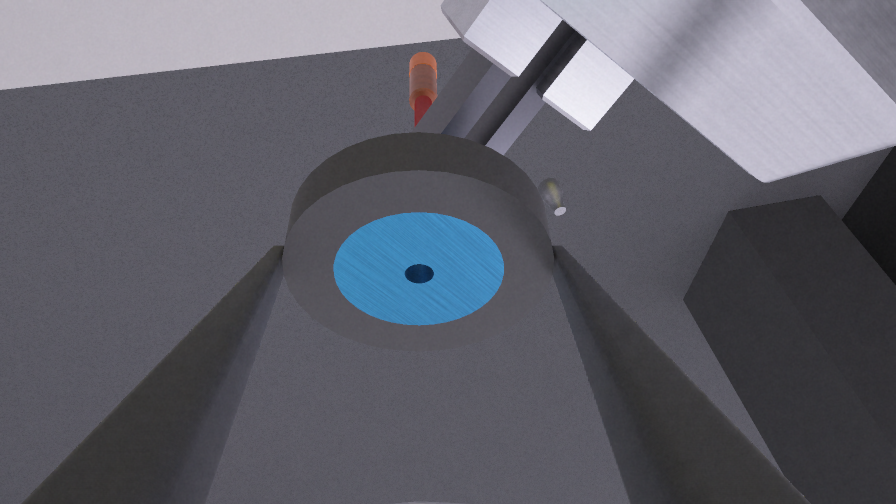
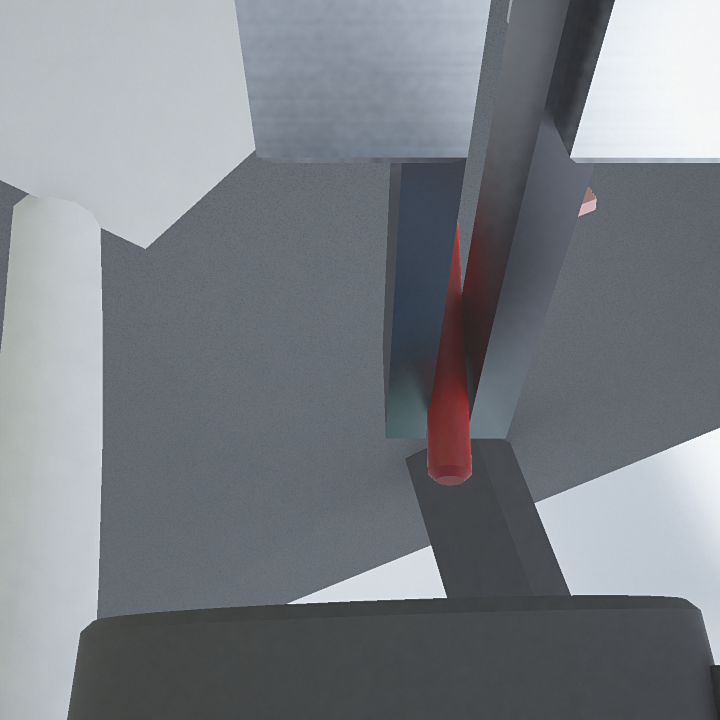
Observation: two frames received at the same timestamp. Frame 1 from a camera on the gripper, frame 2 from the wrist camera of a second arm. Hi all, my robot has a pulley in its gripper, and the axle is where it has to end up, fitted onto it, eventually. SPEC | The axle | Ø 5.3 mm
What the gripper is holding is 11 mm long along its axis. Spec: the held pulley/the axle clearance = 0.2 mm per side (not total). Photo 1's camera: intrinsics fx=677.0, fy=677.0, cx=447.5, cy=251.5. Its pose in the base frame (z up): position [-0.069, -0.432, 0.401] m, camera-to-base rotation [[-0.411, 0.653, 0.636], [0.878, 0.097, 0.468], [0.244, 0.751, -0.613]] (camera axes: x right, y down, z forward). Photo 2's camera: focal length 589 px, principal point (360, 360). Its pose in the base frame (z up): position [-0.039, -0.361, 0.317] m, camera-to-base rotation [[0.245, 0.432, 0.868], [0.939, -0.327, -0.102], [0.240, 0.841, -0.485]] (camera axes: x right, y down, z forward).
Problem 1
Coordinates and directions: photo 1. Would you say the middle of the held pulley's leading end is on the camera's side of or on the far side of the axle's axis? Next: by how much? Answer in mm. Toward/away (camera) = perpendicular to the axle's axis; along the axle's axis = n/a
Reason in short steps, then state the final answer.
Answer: Photo 1: leading end at (419, 233), axle at (424, 227)
Photo 2: leading end at (386, 614), axle at (450, 480)
Let g be the gap along the axis, d the offset away from photo 1's camera, and s the offset to the right in photo 1
s ≈ -1.2 mm
In photo 1 it looks 1.2 mm out along the axis: 0.61 g + 0.79 d + 0.01 s = 1.2
In photo 2 it looks 12.3 mm out along the axis: 0.94 g + 0.29 d - 0.16 s = 12.3
Solving: g = 16.3 mm, d = -11.0 mm
Answer: 11.0 mm to the camera's side
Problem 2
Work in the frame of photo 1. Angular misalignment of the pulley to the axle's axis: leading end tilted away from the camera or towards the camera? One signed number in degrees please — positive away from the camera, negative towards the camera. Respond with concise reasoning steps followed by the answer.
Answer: Leading end at (419, 233)
10 mm back along its center line: (419, 269)
If it were straight, that would be at (419, 264)
The difference has a component of 4.9 px away from the camera
At about 3.89 px/mm, that's 4.9 / 3.89 = 1.3 mm
Its tail end leans asin(1.3 / 10) = 7° that way, so its leading end points towards the camera
Answer: -7
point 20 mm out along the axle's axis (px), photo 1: (425, 284)
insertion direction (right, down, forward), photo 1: [-0.03, -0.64, 0.77]
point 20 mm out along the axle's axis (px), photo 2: (456, 669)
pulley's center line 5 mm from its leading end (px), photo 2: (389, 674)
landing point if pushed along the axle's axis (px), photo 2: (389, 452)
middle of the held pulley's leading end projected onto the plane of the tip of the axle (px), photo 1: (419, 188)
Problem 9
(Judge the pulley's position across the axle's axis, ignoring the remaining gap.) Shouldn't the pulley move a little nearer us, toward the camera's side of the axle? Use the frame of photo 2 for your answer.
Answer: No
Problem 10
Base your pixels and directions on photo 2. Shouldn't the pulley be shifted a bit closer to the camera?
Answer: No
